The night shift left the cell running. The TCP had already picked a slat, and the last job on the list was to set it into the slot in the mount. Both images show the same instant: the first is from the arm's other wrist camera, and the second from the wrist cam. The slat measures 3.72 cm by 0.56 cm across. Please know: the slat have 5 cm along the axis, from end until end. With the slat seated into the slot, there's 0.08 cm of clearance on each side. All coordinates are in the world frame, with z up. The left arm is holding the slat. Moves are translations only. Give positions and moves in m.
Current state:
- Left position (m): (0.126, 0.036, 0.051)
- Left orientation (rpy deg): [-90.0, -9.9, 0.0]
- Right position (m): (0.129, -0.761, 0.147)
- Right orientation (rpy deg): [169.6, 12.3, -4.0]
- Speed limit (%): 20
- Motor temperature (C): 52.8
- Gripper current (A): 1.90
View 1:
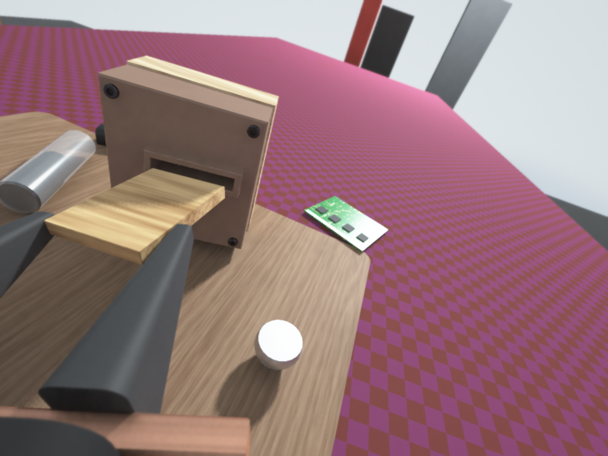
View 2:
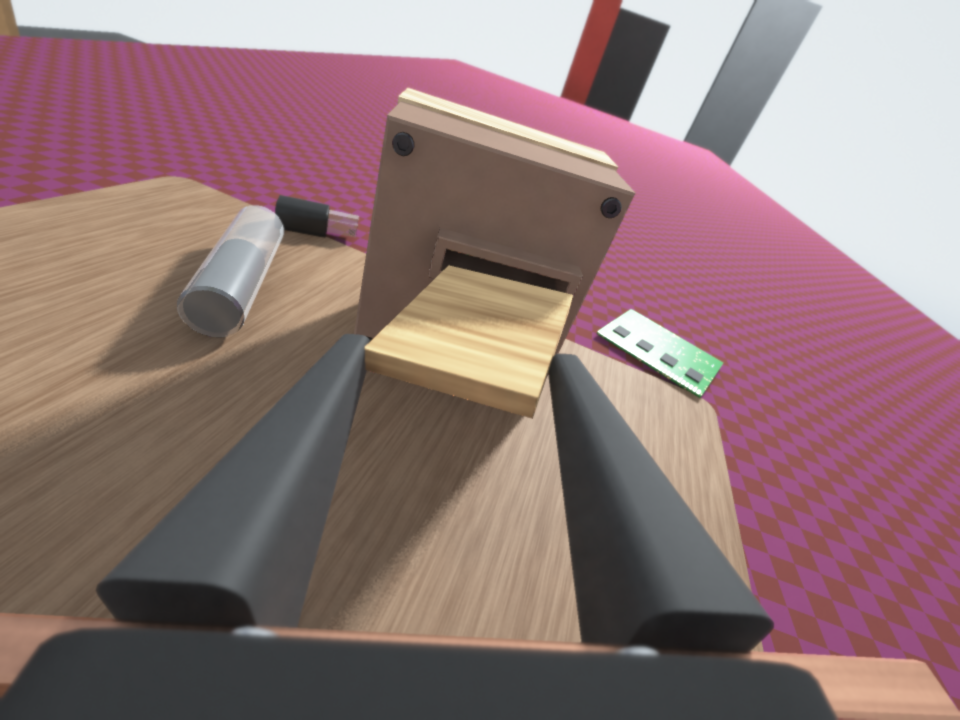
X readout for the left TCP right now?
0.126
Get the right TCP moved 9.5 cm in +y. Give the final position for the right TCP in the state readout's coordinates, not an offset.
(0.129, -0.666, 0.147)
